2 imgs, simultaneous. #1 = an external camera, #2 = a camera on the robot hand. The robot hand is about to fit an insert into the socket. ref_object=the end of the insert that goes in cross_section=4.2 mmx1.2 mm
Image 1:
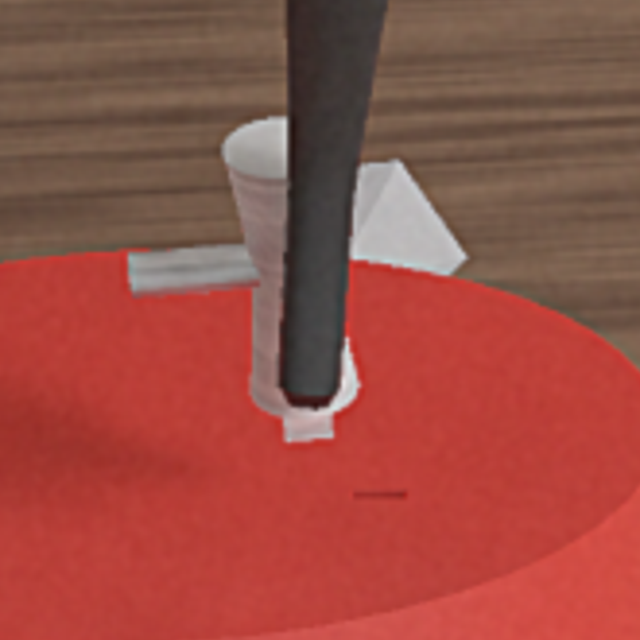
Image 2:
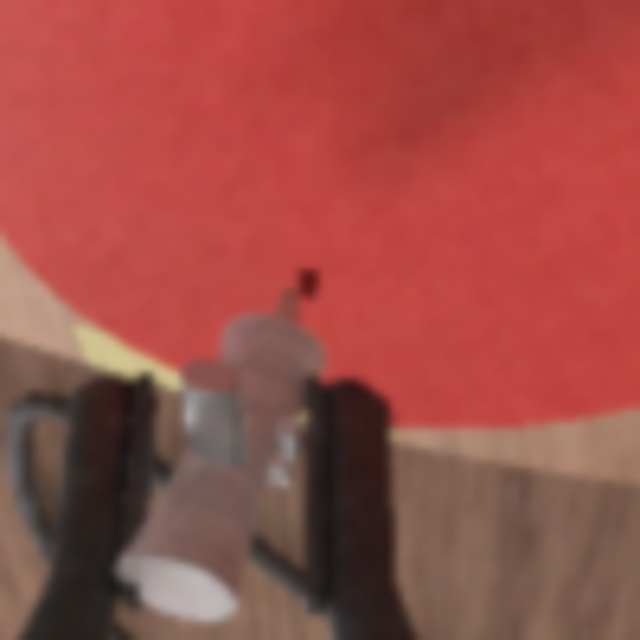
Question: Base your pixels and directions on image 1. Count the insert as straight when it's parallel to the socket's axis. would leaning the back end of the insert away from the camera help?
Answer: yes
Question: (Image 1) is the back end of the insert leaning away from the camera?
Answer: no
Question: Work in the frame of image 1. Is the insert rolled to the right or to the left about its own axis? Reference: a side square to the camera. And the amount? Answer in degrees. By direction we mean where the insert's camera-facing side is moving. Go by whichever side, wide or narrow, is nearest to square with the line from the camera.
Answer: Unclear from this view: probably between 16° left and 22° right. A closer look or another angle would help.
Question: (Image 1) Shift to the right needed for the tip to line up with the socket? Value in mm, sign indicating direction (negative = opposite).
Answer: 6
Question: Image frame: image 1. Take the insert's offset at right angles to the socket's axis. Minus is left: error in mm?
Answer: -6 mm
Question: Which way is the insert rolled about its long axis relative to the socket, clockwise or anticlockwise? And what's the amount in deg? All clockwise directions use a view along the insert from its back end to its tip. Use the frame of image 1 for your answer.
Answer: Can't tell exactly from this view: somewhere between 0° and 32° anticlockwise. A closer look or another angle would help.
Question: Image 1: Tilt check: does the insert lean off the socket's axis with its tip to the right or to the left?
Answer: Right
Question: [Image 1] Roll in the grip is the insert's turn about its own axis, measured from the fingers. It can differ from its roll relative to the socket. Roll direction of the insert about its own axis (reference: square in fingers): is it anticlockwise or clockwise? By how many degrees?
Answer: Can't tell exactly from this view: probably between 13° clockwise and 19° anticlockwise. A closer look or another angle would help.
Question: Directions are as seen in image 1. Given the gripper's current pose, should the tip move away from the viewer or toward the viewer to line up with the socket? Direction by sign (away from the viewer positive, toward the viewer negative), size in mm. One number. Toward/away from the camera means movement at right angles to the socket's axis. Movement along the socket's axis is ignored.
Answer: 1
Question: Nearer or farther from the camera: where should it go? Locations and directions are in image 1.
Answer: farther
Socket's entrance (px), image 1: (379, 493)
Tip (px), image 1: (308, 435)
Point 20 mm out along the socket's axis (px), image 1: (373, 284)
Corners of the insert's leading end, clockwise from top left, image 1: (284, 433), (332, 429), (333, 437), (285, 441)
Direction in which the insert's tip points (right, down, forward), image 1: [-0.02, 0.72, 0.70]
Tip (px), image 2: (293, 302)
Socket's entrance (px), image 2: (308, 285)
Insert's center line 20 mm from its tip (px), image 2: (219, 485)
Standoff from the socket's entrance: 6 mm
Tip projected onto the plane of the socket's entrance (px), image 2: (294, 246)
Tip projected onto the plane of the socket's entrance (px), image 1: (311, 500)
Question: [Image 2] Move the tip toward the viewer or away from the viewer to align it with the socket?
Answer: Away
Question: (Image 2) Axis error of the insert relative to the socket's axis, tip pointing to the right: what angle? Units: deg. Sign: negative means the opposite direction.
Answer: 15
